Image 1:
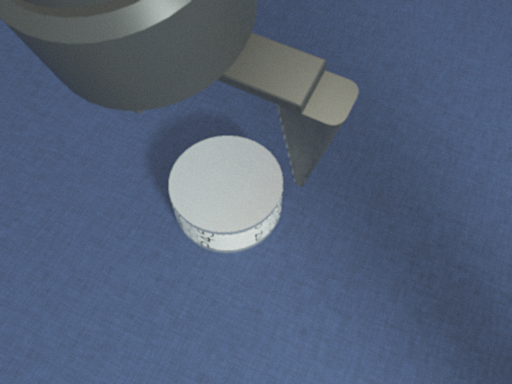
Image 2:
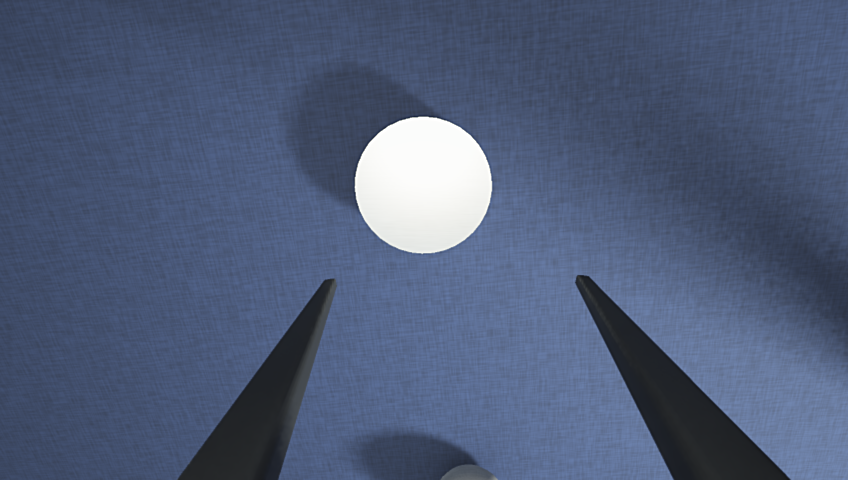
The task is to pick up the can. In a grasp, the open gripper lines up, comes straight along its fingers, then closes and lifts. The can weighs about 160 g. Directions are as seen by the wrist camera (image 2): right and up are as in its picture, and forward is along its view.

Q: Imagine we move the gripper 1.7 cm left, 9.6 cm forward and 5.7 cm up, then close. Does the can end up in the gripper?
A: Yes.

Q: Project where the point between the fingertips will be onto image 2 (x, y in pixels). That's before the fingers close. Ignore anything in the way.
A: (418, 181)

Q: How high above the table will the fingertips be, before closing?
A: 1.1 cm

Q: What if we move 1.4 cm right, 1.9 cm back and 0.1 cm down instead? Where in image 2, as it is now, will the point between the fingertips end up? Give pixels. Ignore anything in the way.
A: (495, 288)

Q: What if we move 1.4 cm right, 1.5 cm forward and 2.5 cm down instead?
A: (482, 330)

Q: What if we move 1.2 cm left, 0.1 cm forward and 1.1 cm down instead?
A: (426, 307)

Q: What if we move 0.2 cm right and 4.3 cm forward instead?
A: (451, 272)
